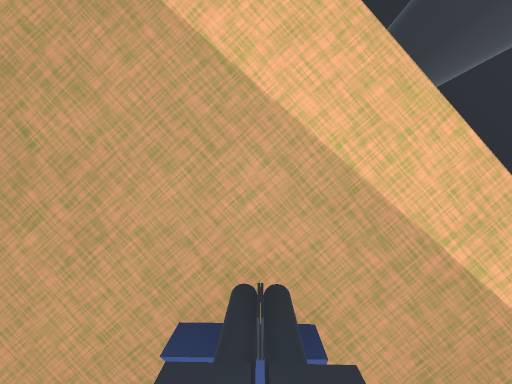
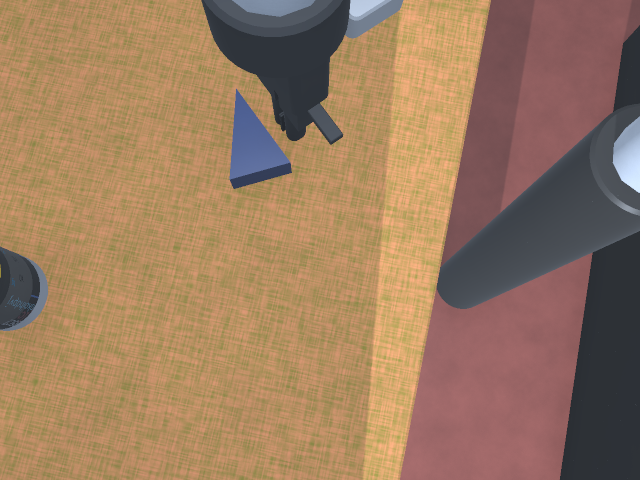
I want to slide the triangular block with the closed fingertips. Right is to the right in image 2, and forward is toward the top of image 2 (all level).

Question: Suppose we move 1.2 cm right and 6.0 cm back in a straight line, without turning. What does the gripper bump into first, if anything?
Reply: The triangular block
